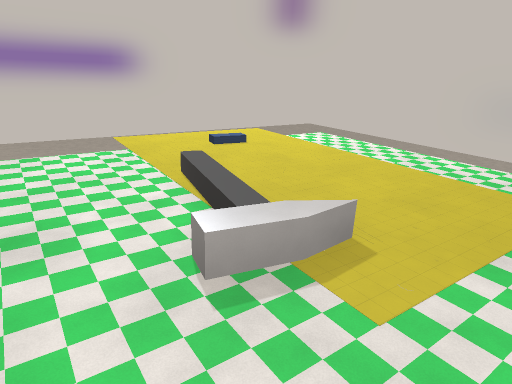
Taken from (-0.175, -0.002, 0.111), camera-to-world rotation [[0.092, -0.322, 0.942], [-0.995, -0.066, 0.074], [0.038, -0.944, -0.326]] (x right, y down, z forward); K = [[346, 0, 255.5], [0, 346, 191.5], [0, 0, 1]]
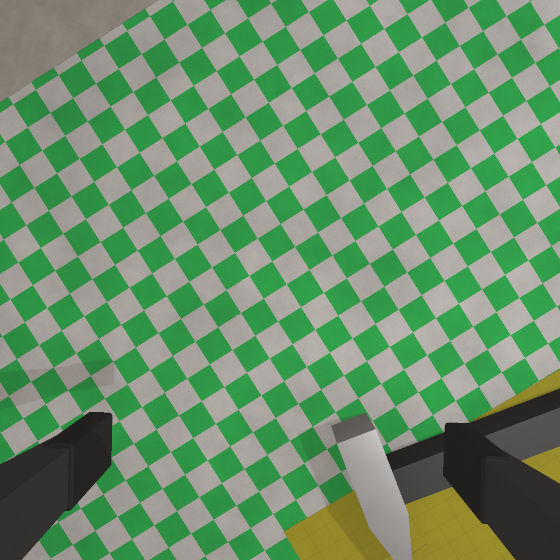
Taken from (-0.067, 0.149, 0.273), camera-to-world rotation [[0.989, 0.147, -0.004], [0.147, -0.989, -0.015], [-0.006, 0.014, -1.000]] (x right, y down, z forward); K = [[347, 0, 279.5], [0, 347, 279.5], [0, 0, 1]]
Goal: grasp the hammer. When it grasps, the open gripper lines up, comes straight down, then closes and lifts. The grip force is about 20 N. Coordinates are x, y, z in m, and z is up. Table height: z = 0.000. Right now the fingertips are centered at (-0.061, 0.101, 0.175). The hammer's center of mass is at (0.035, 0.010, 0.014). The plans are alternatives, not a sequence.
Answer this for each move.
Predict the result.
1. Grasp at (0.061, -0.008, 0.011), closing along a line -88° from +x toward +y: A finger hits the hammer on the way in.
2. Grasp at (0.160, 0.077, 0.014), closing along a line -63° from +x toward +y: It swings in the fingers, since they grip too far from its center of mass.
